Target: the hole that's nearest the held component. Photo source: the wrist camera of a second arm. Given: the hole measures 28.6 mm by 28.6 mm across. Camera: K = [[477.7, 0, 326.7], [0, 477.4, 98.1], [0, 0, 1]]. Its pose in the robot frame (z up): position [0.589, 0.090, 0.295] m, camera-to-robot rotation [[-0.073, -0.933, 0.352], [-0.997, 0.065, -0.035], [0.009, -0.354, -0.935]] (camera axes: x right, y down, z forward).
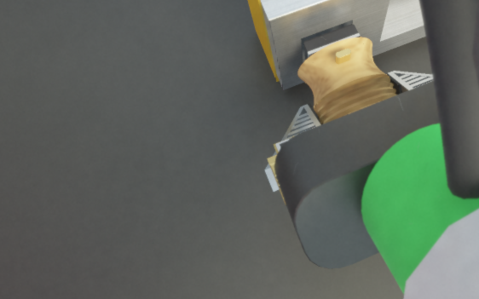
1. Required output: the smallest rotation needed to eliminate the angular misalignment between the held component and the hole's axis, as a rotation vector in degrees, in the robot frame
[0, 0, 0]
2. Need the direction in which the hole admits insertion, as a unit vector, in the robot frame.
[0.95, 0.32, 0.00]
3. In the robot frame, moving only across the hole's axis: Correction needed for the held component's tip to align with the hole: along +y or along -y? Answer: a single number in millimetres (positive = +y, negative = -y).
0.0
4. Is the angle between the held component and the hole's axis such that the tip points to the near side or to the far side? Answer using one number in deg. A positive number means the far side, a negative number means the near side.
0
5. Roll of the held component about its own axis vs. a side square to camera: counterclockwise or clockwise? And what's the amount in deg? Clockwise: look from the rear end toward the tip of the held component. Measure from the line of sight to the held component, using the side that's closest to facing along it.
12° clockwise
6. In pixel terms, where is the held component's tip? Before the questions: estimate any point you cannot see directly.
(328, 44)
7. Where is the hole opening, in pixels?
(327, 42)
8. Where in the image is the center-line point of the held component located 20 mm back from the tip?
(342, 76)
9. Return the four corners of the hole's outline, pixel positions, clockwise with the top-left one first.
(301, 38), (353, 19), (350, 45), (303, 62)
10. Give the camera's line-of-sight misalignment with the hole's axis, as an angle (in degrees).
65
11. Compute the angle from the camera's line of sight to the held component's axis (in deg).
65
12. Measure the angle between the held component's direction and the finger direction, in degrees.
44
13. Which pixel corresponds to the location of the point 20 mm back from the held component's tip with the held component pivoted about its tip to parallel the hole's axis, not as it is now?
(342, 76)
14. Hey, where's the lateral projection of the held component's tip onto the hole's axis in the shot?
(328, 44)
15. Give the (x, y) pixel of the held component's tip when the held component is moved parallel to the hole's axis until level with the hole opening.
(327, 42)
